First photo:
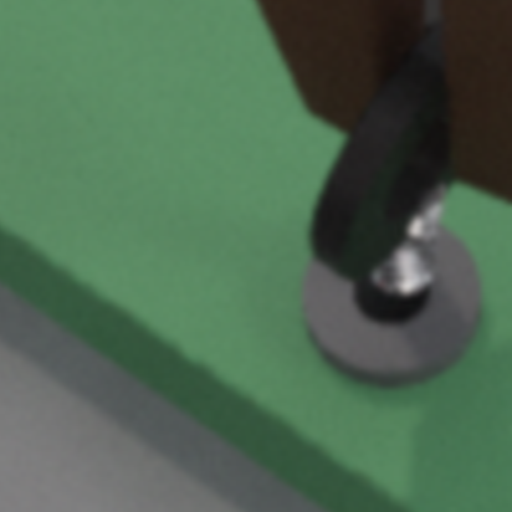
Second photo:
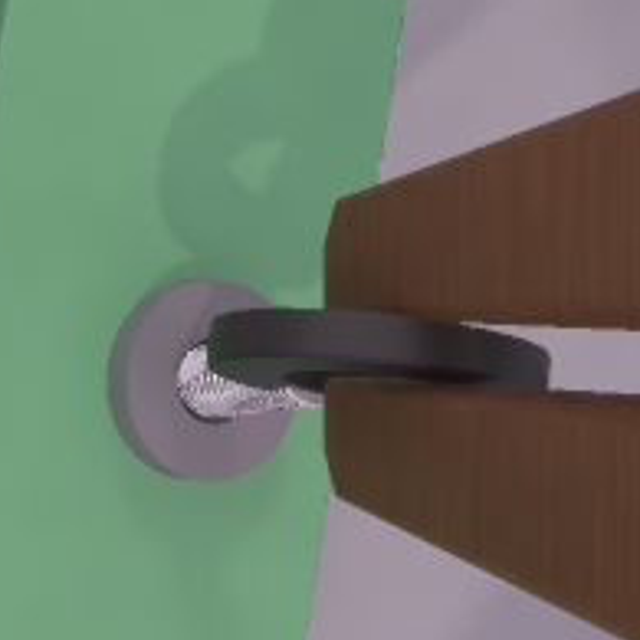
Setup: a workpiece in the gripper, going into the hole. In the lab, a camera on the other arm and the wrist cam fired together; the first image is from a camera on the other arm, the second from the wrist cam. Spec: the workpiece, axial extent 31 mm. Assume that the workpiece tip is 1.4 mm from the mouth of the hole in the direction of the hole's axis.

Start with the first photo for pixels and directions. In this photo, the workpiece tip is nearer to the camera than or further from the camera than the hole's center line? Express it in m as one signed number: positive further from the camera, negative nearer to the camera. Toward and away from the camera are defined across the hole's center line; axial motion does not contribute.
0.001

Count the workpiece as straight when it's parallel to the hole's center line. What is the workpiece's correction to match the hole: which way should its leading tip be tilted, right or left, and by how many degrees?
Right, 4 degrees

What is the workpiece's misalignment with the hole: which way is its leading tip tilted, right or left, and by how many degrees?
Left, 4 degrees

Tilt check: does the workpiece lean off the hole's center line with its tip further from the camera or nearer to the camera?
Further
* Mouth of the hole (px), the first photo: (391, 290)
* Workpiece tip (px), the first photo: (400, 266)
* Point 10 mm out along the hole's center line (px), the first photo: (388, 227)
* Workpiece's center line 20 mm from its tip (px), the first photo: (417, 142)
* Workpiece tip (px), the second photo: (206, 380)
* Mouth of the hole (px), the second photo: (215, 380)
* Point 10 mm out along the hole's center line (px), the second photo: (293, 386)
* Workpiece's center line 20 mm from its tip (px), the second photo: (373, 363)
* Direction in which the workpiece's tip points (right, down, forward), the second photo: [-0.52, 0.09, 0.85]
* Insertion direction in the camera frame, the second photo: [-0.51, 0.00, 0.86]
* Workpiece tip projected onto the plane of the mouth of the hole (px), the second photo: (196, 379)
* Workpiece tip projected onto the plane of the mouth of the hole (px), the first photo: (401, 275)
